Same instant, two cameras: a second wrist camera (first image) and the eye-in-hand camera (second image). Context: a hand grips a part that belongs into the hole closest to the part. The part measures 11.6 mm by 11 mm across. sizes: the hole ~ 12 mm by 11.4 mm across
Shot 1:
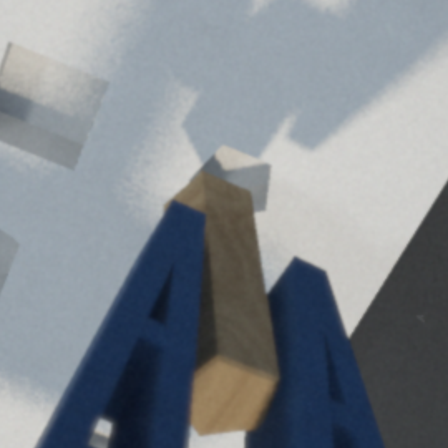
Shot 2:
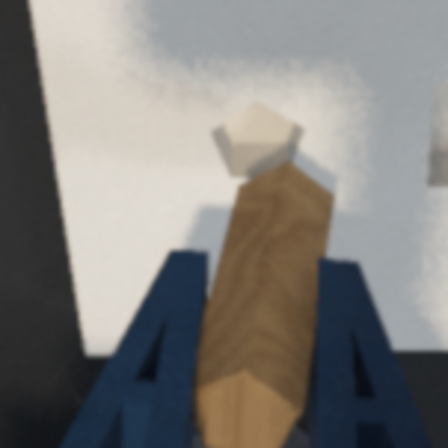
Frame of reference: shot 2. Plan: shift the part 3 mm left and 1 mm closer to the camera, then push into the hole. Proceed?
Not yet. Swing the part's rear end 7° right, pivoting on its leading end. Twist it 5° counterclockwise, as seen from its rear end. Then make that move, and guide it straight in.
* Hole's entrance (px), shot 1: (232, 184)
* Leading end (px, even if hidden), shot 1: (209, 208)
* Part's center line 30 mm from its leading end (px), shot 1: (222, 352)
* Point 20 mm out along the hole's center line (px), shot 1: (225, 257)
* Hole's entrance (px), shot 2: (257, 143)
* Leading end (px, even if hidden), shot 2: (285, 201)
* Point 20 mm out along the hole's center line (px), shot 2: (256, 236)
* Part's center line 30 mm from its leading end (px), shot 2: (252, 365)
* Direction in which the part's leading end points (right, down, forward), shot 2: [0.21, -0.61, 0.76]
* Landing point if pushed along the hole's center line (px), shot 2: (284, 150)
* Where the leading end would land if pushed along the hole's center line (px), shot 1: (214, 169)
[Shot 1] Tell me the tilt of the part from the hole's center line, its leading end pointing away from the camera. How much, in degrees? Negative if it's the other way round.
-3
